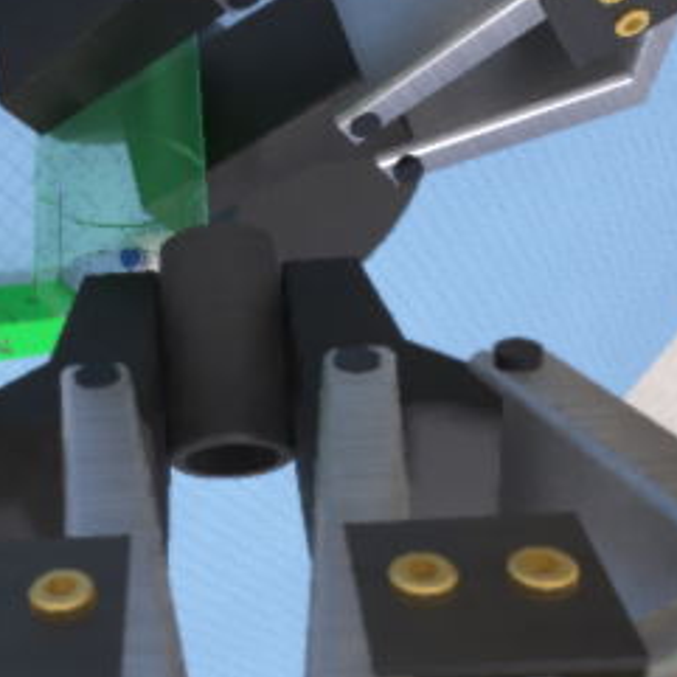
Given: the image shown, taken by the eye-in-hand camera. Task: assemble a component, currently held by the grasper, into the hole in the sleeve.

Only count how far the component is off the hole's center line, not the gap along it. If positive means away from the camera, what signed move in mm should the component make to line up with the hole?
+8 mm

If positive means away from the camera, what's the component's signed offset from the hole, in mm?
-8 mm

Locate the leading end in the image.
(218, 252)

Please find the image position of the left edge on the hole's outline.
(60, 287)

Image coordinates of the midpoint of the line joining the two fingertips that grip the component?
(224, 348)

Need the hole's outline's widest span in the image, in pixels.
126 px

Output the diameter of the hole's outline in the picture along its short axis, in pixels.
60 px

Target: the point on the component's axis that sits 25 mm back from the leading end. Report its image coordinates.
(230, 441)

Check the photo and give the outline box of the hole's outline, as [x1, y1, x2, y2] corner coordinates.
[59, 253, 185, 313]

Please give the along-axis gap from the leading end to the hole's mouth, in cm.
0.0 cm

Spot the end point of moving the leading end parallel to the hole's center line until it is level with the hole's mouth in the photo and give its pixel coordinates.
(217, 250)
